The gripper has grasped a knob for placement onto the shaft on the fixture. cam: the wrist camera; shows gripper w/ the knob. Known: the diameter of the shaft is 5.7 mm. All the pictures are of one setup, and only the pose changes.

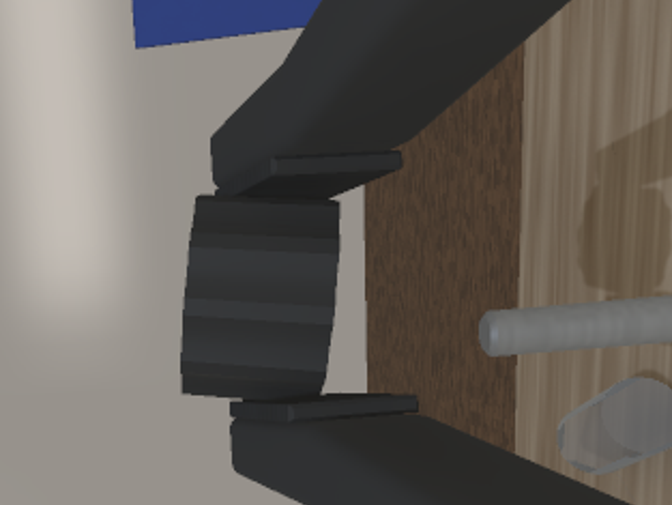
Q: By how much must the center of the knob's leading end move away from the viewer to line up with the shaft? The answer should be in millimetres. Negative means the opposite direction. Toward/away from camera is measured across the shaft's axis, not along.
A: 2.5
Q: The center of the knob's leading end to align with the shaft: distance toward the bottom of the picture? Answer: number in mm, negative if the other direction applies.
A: 5.7
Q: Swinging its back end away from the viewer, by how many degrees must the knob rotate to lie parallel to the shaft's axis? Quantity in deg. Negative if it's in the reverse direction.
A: -6

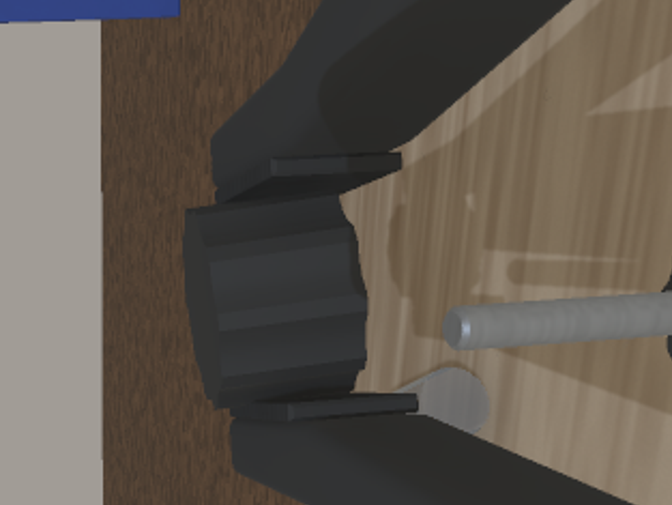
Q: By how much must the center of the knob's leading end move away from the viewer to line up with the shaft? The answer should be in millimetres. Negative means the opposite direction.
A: -0.8
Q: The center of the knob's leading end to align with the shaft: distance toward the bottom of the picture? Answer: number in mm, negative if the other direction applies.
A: 5.9
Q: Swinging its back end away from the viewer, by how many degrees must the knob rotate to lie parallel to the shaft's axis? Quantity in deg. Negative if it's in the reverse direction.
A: -10

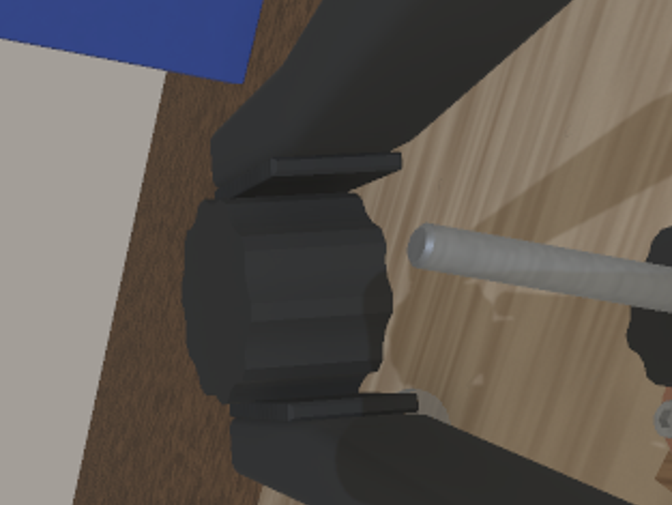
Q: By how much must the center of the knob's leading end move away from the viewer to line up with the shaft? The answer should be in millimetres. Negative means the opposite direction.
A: -0.6
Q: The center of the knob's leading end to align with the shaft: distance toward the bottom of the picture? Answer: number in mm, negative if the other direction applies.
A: -7.6

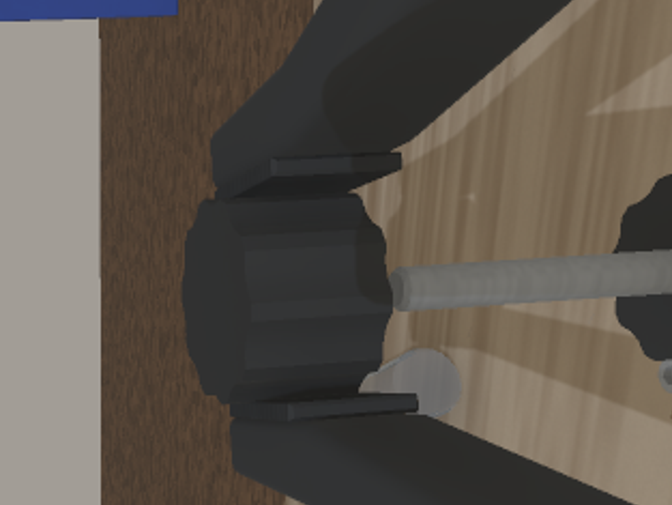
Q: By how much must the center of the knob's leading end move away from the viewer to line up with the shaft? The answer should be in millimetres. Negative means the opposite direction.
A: 0.0
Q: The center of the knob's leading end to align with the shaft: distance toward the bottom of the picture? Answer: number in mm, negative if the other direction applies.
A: 0.0
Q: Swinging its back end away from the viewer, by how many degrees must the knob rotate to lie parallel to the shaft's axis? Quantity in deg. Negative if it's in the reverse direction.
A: 0

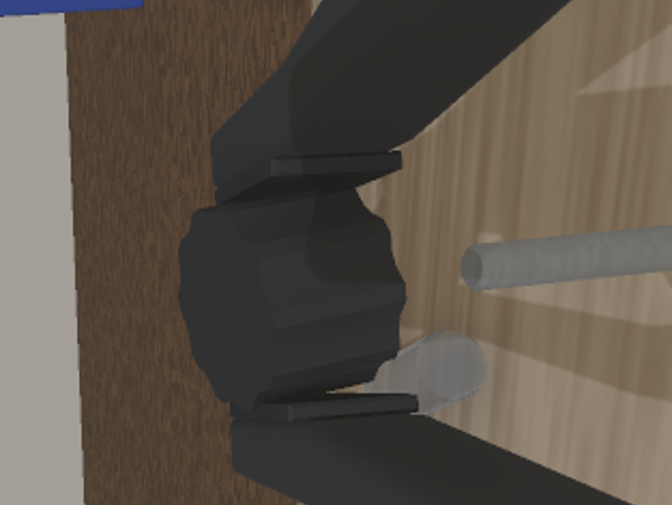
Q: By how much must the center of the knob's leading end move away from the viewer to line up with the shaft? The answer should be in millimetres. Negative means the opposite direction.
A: -7.6
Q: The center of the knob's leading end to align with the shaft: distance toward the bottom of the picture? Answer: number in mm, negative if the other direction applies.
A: -0.4
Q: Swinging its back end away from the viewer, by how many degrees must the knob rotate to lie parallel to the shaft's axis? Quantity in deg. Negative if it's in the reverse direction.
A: 4

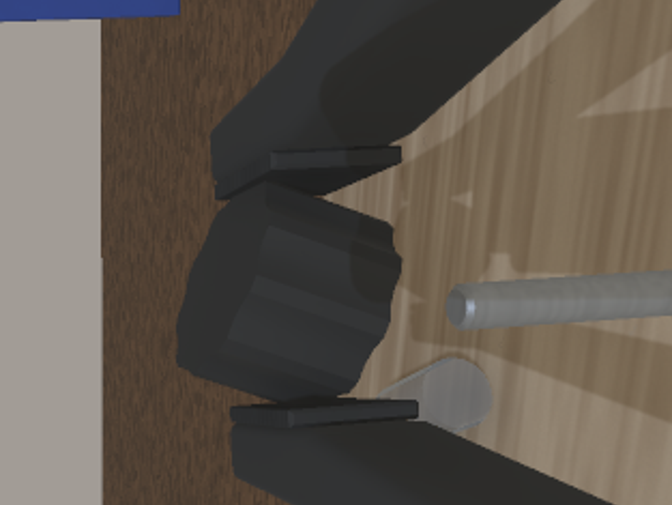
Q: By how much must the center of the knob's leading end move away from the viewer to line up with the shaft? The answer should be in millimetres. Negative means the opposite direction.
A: -6.7
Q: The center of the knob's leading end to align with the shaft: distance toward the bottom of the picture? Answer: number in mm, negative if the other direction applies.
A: -0.2
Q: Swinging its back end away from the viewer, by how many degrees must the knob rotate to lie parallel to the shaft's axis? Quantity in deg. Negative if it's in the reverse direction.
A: 1

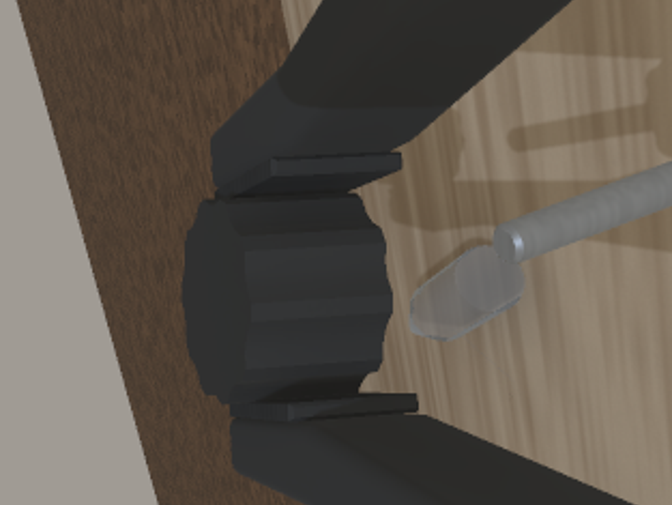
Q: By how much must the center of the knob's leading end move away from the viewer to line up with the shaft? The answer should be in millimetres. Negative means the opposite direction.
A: 2.5
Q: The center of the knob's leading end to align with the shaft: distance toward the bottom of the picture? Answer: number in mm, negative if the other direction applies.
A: 1.6
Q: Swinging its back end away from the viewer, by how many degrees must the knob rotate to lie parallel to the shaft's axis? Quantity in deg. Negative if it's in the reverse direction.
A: 2

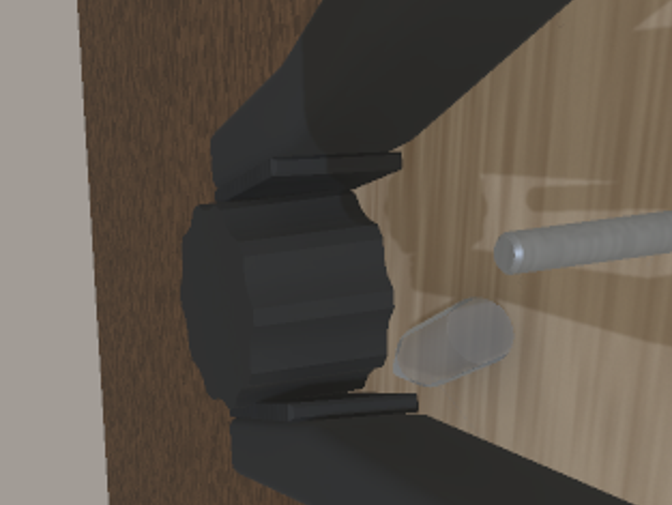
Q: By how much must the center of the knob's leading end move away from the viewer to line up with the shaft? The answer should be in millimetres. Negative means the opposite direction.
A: 2.9
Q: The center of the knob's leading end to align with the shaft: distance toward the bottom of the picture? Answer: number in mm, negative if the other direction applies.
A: -1.7
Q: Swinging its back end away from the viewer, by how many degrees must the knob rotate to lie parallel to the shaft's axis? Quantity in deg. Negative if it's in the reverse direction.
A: 0
